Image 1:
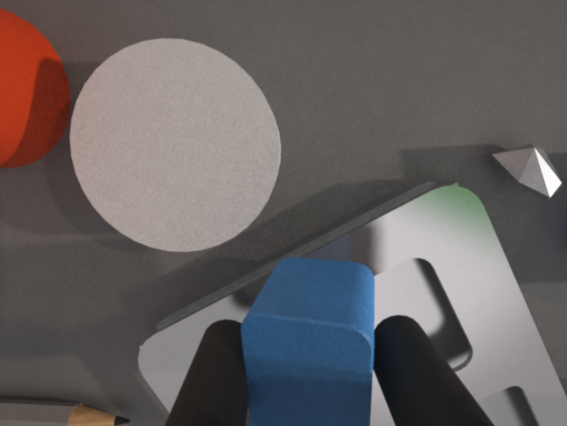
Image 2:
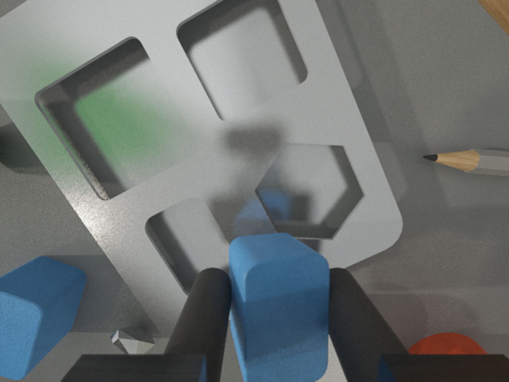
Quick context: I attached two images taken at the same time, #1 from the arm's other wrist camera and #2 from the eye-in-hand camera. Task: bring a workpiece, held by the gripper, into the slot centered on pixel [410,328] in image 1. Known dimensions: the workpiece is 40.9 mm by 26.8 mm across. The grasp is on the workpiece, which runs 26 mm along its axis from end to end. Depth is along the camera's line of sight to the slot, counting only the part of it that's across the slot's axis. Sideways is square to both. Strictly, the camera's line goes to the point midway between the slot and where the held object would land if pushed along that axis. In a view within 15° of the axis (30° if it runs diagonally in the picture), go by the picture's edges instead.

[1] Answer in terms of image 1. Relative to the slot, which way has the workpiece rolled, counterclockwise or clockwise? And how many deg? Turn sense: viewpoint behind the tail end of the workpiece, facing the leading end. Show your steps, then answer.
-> Across its leading end, its midline runs from x=280, y=317 to x=370, y=329
Matched to the slot, that would run from x=285, y=335 to x=365, y=310
So it's rolled about 27° clockwise
=> clockwise, 27°

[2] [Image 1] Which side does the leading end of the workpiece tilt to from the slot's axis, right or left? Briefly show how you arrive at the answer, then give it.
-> Leading end at x=323, y=323
20 mm back along its center line: x=310, y=378
If it were straight, that would be at x=333, y=371
The difference has a component of 25.0 px left
At about 4.36 px/mm, that's 25.0 / 4.36 = 5.7 mm
Its tail end leans asin(5.7 / 20) = 17° that way, so its leading end points right
=> right

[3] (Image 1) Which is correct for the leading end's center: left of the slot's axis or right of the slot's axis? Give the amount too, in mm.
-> left, 23.3 mm

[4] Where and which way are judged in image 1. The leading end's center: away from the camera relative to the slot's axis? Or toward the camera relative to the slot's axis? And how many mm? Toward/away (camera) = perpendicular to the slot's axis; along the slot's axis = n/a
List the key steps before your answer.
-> Image 1: leading end at x=323, y=323, slot at x=410, y=328
Image 2: leading end at x=262, y=284, slot at x=194, y=250
Let g be the gap along the axis, d the offset away from image 1's camera, and s the offset to the right in image 1
s ≈ -23.3 mm
In image 1 it looks -12.4 mm out along the axis: 0.6 g + 0.79 d + 0.13 s = -12.4
In image 2 it looks -0.1 mm out along the axis: 0.49 g - 0.52 d + 0.7 s = -0.1
Solving: g = 11.3 mm, d = -20.5 mm
=> toward, 20.5 mm

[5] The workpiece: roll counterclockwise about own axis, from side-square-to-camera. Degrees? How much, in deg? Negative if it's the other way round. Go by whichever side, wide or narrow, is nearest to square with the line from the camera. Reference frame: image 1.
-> +11
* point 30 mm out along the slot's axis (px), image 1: x=459, y=399
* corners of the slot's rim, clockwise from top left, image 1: x=339, y=293, x=425, y=250, x=479, y=361, x=397, y=398
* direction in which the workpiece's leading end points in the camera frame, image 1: [0.26, -0.31, 0.91]
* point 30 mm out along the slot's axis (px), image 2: x=170, y=293
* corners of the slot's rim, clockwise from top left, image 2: x=138, y=222, x=199, y=191, x=247, y=276, x=190, y=302
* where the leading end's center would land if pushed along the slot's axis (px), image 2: x=261, y=269
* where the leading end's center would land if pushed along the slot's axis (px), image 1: x=319, y=304

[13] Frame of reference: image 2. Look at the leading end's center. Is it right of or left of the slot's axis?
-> right

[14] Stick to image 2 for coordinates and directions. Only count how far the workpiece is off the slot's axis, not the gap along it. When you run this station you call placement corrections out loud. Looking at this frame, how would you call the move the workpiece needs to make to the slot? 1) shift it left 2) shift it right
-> 1
